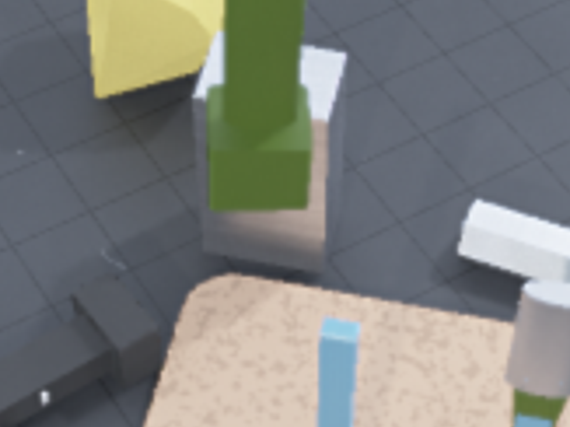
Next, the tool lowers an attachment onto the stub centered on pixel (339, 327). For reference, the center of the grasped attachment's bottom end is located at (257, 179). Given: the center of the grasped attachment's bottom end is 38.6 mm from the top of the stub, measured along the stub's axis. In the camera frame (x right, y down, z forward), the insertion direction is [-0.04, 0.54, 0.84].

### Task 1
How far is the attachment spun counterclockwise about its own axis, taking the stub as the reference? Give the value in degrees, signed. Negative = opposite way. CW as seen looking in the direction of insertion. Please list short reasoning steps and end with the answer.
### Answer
Across its leading end, its midline runs from (207, 180) to (306, 179)
Matched to the stub, that would run from (209, 169) to (305, 189)
So it's rolled about 16° counterclockwise
Answer: 16
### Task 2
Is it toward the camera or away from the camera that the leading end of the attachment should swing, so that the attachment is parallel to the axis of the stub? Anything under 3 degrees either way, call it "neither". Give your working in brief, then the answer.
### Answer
If it were straight, the attachment would be seen about 41° from end-on
It's seen about 40° from end-on
Its back end leans 41 - 40 = 1° toward the camera, so its leading end points away from the camera
Answer: neither
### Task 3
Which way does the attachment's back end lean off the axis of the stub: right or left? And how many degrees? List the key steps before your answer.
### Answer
Leading end at (257, 179)
30 mm back along its center line: (264, 8)
If it were straight, that would be at (252, 6)
The difference has a component of 11.7 px right
At about 8.76 px/mm, that's 11.7 / 8.76 = 1.3 mm
Its back end leans asin(1.3 / 30) = 2° that way, so its leading end points left
Answer: right, 2 degrees
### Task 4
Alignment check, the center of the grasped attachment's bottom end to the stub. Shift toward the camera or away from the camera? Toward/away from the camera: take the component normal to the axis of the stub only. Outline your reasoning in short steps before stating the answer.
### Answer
Leading end at (257, 179), stub at (339, 327)
Gap along the axis ≈ 38.6 mm
Pushed straight on, it lands at (261, 349)
Its miss has a component of 22.7 px toward the camera
Scale that way ≈ 5.41 px/mm
Offset = 22.7 / 5.41 = 4.2 mm
Answer: away
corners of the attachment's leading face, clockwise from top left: (206, 148), (303, 147), (308, 212), (209, 213)
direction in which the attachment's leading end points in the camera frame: [-0.08, 0.53, 0.84]
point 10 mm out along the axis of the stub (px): (341, 288)
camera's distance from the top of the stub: 24.5 cm
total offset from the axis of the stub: 12.5 mm
